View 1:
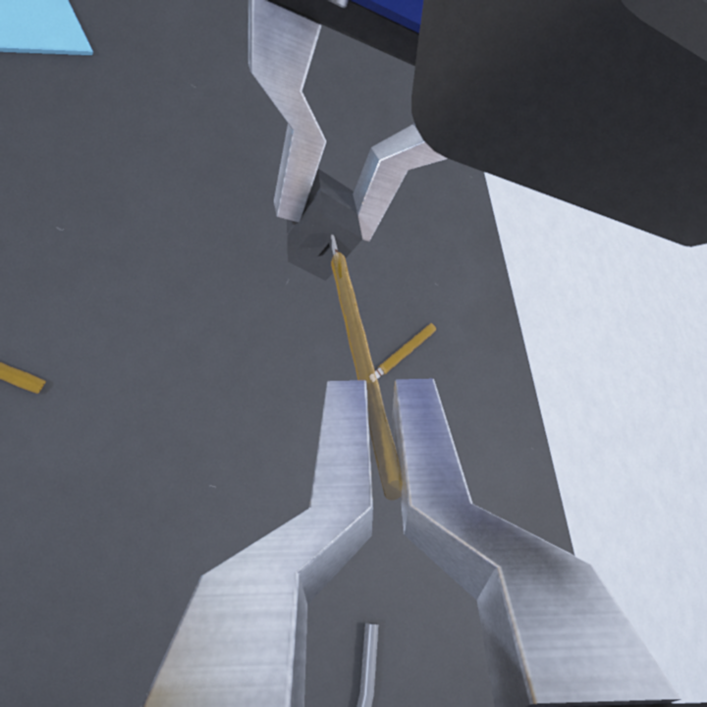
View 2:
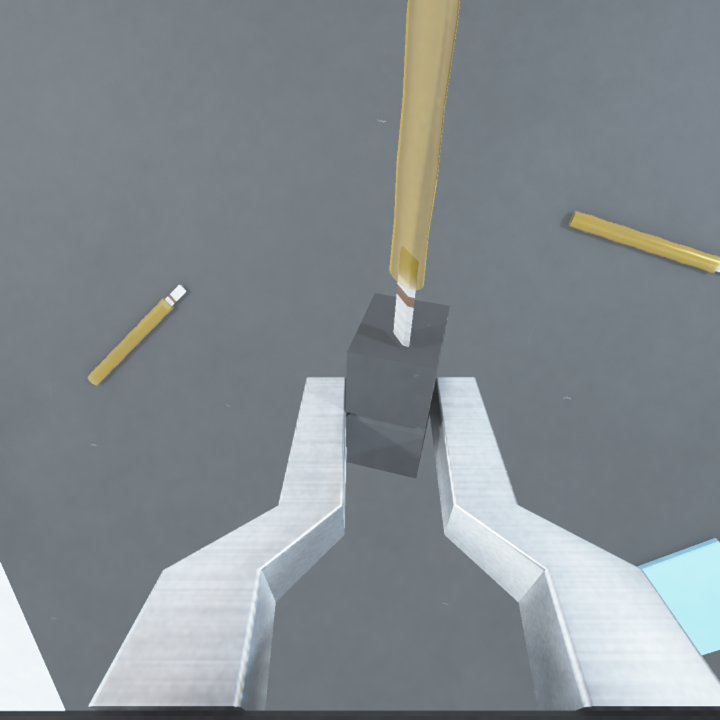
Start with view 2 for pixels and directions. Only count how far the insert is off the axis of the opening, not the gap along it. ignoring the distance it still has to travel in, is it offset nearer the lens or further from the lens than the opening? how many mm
nearer the lens, 4 mm
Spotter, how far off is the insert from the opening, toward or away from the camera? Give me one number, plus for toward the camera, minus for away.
+4 mm
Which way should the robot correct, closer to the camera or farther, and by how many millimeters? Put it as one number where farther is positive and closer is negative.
+4 mm
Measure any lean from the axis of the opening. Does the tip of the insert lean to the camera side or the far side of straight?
It leans to the far side, by 5°.
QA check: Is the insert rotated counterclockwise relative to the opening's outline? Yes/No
Yes
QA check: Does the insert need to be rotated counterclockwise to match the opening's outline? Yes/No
No
